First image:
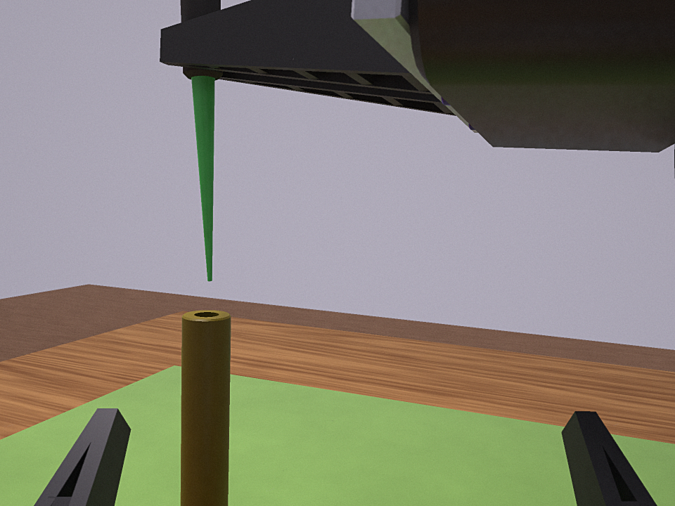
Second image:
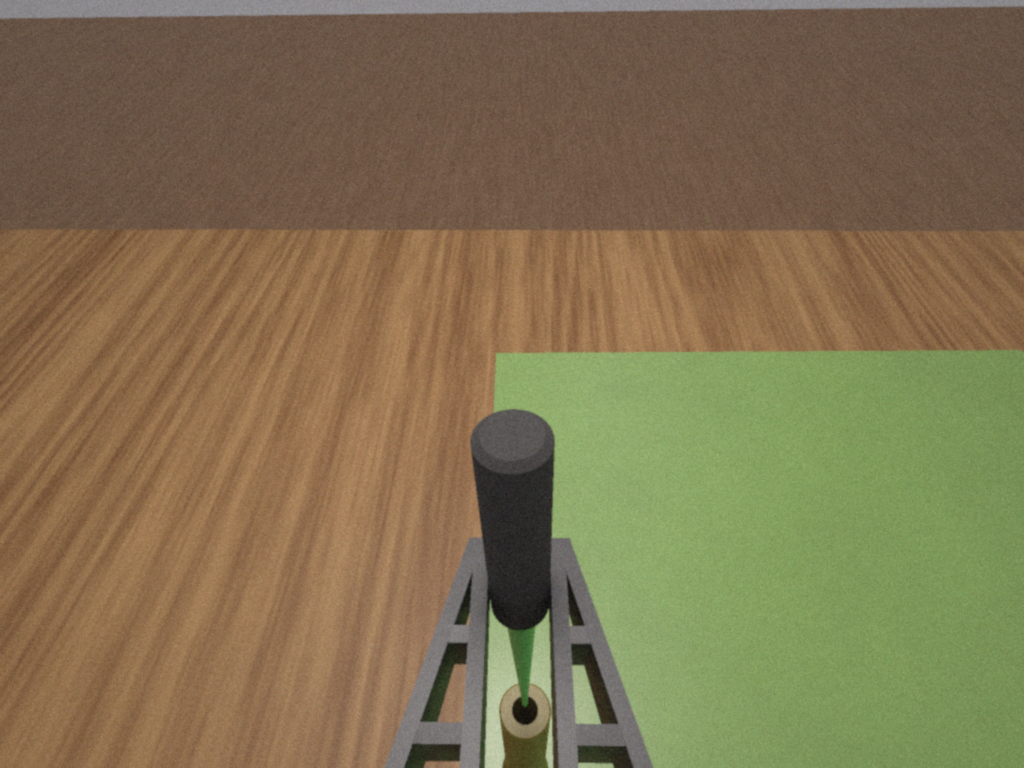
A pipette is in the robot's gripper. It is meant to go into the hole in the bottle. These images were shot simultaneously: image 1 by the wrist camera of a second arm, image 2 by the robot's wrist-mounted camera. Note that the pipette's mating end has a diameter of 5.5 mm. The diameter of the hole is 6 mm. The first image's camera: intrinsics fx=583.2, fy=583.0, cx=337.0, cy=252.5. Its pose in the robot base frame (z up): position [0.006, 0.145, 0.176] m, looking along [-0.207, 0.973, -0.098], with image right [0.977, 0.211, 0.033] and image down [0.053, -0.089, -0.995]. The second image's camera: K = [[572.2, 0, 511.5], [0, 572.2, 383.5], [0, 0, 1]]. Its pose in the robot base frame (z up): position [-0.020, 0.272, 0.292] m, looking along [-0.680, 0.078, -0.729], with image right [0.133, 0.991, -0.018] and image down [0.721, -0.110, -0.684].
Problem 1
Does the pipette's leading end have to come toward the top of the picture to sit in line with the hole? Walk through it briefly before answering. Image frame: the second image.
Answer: Bottom at (524, 703), hole at (525, 710)
Gap along the axis ≈ 8.4 mm
Pushed straight in, it lands at (525, 714)
Its miss has a component of 3.9 px toward the bottom of the picture
Scale that way ≈ 4.92 px/mm
Offset = 3.9 / 4.92 = 0.8 mm
=> Yes
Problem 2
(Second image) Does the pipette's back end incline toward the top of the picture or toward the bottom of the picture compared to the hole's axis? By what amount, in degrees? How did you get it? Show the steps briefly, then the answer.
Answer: Bottom at (524, 703)
50 mm back along its center line: (520, 599)
If it were straight, that would be at (524, 613)
The difference has a component of 13.9 px toward the top of the picture
At about 6.45 px/mm, that's 13.9 / 6.45 = 2.2 mm
Its back end leans asin(2.2 / 50) = 3° that way, so its bottom points toward the bottom of the picture
=> Up, 3°
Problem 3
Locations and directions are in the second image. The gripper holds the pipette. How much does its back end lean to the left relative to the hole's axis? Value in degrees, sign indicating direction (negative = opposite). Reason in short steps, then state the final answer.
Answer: Bottom at (524, 703)
50 mm back along its center line: (520, 599)
If it were straight, that would be at (524, 613)
The difference has a component of 4.2 px to the left
At about 6.48 px/mm, that's 4.2 / 6.48 = 0.6 mm
Its back end leans asin(0.6 / 50) = 1° that way, so its bottom points to the right
=> 1
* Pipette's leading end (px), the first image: (209, 281)
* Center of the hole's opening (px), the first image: (206, 314)
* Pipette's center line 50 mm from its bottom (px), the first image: (202, 71)
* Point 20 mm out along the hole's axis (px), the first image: (207, 233)
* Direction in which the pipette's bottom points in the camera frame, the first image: [0.01, 1.00, 0.10]
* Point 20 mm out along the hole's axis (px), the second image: (524, 683)
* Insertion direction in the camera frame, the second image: [0.02, 0.68, 0.73]
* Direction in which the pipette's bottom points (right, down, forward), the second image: [0.03, 0.71, 0.70]
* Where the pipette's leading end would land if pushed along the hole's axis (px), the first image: (209, 314)
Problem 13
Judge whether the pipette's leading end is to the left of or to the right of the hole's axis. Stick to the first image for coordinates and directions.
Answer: Right
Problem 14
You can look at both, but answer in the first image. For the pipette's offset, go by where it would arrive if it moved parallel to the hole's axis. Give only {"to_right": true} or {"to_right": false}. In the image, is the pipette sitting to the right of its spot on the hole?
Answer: {"to_right": true}
